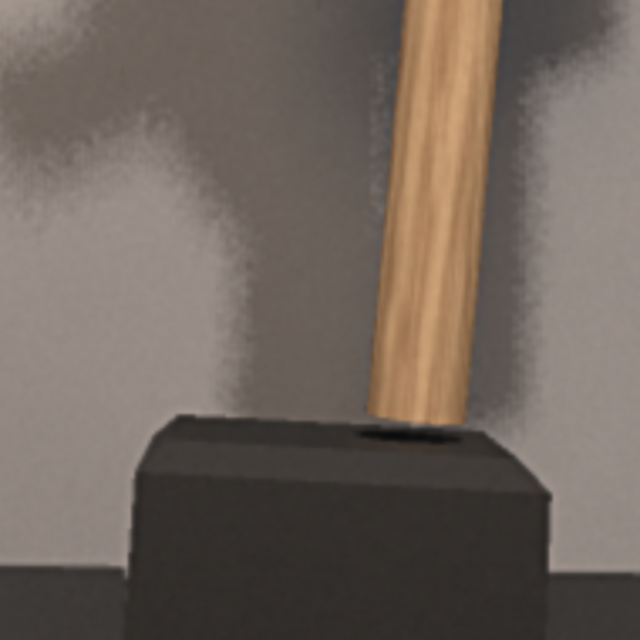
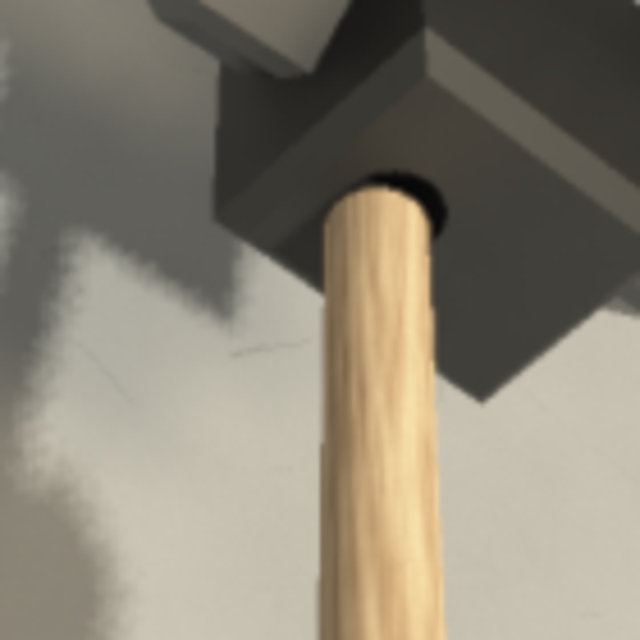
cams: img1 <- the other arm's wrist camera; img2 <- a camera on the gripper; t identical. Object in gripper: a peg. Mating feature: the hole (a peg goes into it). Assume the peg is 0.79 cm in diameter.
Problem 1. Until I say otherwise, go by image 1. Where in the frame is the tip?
(415, 417)

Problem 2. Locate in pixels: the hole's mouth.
(407, 437)

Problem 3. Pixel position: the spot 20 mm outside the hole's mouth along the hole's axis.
(420, 180)

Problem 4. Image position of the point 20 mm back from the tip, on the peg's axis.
(438, 163)

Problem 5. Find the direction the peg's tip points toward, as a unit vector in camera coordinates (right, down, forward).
[-0.10, 0.99, -0.11]

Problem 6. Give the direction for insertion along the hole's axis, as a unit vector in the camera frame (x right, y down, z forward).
[-0.06, 0.99, -0.12]

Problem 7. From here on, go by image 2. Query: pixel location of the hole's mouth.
(392, 214)

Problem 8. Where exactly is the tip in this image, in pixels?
(376, 231)

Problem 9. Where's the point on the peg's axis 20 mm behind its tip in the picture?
(378, 402)

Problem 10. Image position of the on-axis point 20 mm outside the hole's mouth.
(402, 391)

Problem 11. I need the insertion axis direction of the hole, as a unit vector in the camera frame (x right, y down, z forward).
[-0.02, -0.54, 0.84]

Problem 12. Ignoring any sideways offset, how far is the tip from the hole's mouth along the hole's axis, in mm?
1.5 mm

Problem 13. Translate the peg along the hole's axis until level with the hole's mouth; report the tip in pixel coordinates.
(375, 219)

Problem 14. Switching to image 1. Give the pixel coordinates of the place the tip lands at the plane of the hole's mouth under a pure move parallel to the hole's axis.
(414, 436)

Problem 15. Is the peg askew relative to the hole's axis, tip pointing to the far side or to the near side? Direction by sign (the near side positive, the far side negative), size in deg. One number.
-1

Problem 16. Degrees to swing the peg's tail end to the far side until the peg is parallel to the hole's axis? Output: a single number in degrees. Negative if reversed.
1

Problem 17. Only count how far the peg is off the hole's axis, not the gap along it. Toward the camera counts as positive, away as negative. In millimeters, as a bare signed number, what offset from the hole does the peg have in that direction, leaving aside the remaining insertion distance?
-1.3

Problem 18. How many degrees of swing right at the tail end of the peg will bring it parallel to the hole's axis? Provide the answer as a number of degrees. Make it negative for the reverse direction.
-2

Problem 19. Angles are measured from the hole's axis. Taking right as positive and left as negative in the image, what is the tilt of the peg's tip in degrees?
-2°

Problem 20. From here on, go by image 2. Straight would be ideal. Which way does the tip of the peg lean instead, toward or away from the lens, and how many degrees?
Away from the lens, 2°

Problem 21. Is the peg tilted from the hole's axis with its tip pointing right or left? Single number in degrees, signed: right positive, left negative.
1
